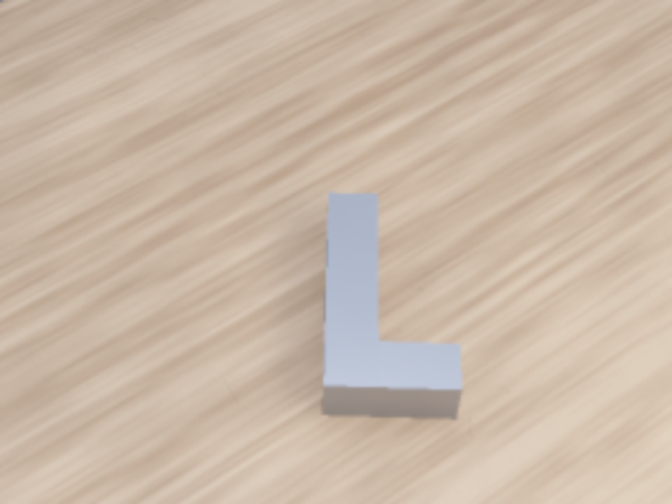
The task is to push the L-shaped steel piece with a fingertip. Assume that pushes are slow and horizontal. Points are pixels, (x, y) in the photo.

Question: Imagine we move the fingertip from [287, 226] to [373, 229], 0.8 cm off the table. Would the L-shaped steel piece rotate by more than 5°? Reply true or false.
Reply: true

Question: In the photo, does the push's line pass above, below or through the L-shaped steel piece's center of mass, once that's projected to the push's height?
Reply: Above it

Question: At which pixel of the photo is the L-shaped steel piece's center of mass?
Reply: [367, 319]

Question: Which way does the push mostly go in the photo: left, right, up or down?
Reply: right
